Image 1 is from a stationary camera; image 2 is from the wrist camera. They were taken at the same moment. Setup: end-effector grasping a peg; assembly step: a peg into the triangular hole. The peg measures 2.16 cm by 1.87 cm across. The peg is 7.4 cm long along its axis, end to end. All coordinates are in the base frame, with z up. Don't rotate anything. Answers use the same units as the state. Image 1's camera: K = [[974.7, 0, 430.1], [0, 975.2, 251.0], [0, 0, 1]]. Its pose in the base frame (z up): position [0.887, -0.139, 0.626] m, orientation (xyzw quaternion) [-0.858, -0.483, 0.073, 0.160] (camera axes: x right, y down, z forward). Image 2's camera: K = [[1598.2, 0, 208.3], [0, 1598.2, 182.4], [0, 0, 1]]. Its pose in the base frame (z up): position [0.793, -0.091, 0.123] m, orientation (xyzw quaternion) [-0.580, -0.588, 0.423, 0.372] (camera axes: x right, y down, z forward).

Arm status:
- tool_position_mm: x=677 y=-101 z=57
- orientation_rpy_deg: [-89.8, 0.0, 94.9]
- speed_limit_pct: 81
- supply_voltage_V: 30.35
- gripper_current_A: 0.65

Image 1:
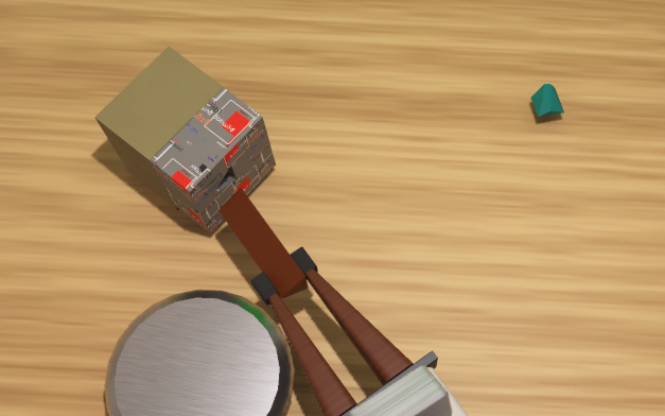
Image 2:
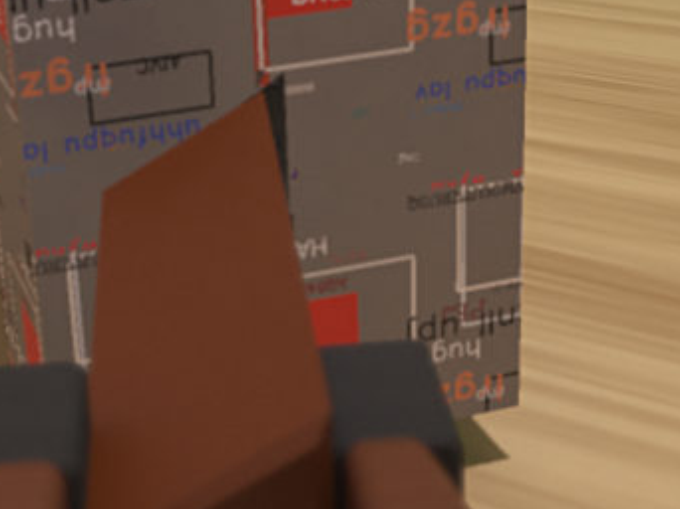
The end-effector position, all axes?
x=677 y=-101 z=57
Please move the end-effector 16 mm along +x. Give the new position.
x=693 y=-101 z=57
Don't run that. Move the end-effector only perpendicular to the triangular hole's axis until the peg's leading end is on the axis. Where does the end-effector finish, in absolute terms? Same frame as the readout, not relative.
x=674 y=-94 z=53
